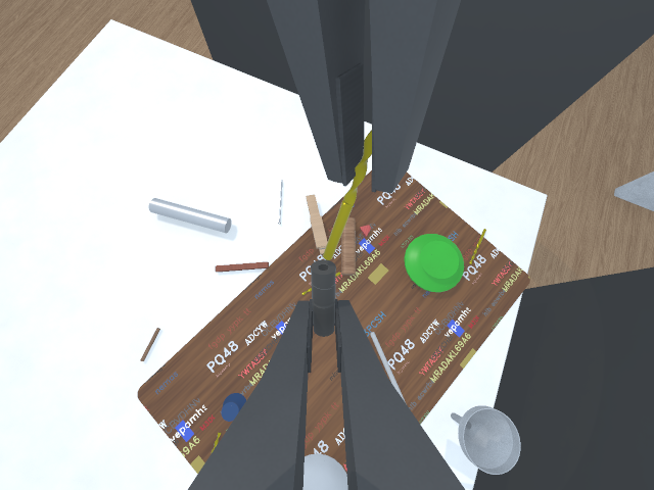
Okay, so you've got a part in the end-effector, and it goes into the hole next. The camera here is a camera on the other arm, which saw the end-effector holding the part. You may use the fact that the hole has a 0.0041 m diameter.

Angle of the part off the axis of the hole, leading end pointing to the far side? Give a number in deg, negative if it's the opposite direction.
13

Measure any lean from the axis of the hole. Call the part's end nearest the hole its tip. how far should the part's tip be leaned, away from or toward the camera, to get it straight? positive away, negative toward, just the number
-13°

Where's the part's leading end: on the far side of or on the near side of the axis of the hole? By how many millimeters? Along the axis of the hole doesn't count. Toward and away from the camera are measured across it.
far side, 2.3 mm

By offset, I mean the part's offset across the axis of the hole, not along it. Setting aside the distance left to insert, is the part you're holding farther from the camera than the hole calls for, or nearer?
Farther

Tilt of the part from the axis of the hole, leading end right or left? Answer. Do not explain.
left

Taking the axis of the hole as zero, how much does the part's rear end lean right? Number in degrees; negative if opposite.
15

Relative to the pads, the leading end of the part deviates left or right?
left
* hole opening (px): [323, 267]
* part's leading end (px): [327, 257]
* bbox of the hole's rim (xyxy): [318, 263, 328, 270]
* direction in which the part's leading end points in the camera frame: [-0.24, 0.69, 0.68]
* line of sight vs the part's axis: 45°
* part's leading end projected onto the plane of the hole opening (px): [327, 263]
